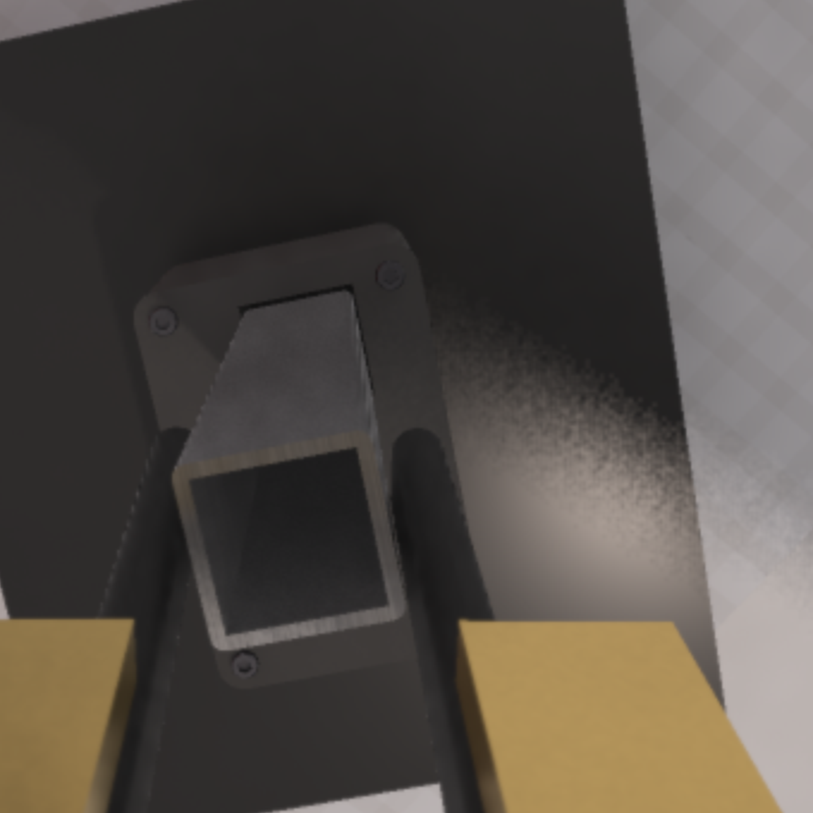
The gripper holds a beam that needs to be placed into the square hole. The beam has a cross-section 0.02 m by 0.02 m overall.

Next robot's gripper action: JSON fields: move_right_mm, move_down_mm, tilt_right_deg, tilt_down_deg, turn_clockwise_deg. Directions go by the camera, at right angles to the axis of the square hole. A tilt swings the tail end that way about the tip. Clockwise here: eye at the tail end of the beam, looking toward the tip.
{"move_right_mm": -0.1, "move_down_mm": 0.0, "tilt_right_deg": 0, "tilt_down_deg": 1, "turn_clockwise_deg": 0}

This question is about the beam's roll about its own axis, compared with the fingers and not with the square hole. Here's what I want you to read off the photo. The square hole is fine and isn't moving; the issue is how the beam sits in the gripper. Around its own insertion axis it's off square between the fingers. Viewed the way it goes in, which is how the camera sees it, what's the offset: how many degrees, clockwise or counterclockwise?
12 degrees counterclockwise

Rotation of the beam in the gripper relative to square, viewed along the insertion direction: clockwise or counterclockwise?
Counterclockwise
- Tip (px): [307, 354]
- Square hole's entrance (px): [307, 351]
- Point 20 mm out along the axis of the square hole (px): [305, 375]
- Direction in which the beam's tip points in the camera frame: [0.03, -0.21, 0.98]

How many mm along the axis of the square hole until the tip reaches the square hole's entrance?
Hard to tell when looking along the axis: probably 0 to 13 mm. A look from the side would help.
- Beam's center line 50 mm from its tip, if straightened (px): [301, 428]
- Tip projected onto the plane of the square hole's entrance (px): [307, 350]
